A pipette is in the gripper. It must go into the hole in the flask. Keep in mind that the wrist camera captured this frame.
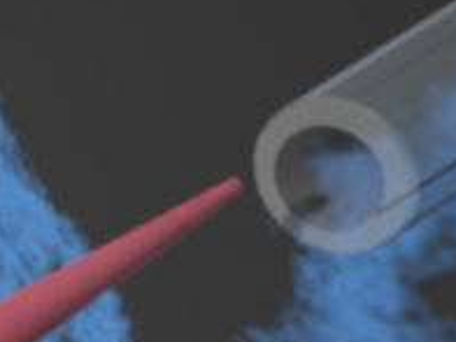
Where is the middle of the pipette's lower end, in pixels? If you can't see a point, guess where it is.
(235, 185)

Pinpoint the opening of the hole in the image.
(326, 180)

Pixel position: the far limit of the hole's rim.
(285, 204)

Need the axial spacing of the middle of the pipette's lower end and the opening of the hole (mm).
9.5 mm

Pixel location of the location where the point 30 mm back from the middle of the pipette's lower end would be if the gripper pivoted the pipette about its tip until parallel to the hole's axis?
(8, 329)

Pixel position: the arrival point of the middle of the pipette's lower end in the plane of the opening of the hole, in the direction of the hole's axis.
(305, 141)

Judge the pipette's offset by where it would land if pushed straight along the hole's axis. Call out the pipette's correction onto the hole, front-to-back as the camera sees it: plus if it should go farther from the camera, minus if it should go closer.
+0.8 mm

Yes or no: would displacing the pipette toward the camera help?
No

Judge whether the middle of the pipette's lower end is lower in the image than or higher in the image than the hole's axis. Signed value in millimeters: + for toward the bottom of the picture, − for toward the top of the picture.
-4.8

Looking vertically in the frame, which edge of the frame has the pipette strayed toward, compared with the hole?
The top edge

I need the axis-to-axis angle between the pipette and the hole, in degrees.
0°
